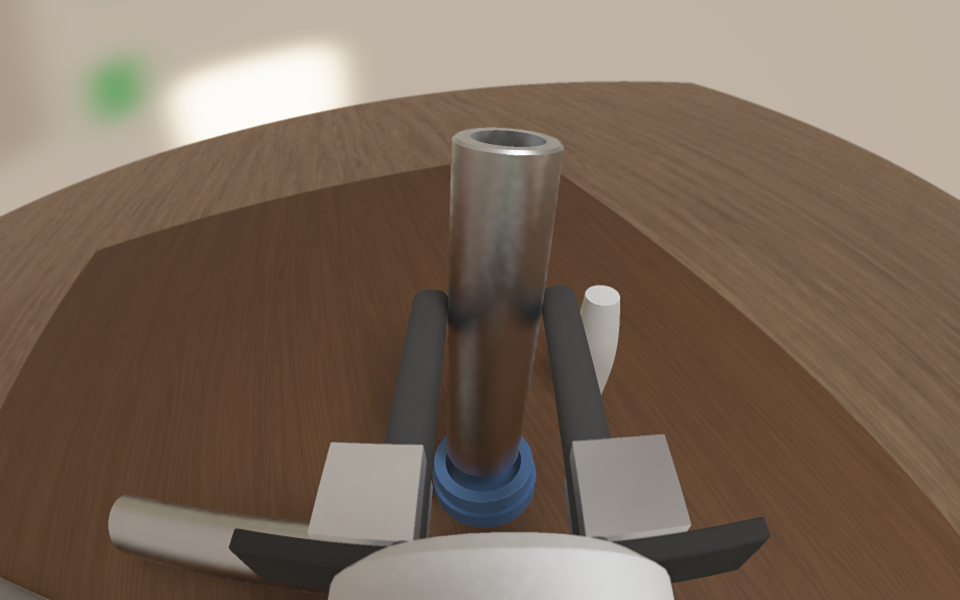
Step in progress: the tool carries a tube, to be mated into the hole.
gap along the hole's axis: 7.7 mm
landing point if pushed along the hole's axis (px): (483,457)
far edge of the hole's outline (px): (481,430)
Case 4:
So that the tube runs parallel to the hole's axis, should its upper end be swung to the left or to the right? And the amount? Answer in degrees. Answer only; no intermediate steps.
left, 5°
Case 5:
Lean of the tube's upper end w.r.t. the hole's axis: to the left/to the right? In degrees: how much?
right, 5°
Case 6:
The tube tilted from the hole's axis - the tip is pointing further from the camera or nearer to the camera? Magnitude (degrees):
nearer, 3°
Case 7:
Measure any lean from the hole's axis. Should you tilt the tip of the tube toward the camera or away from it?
away
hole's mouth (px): (483,459)
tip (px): (482,447)
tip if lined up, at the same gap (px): (482,450)
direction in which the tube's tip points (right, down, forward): [-0.05, 0.84, 0.53]
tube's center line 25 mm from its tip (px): (485,410)
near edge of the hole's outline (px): (485,491)
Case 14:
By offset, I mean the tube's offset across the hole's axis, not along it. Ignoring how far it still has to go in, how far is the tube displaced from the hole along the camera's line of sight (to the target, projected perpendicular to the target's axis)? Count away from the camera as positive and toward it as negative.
+1.3 mm
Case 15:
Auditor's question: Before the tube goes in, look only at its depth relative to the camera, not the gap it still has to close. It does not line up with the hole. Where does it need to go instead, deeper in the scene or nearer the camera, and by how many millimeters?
Nearer the camera, 1.3 mm
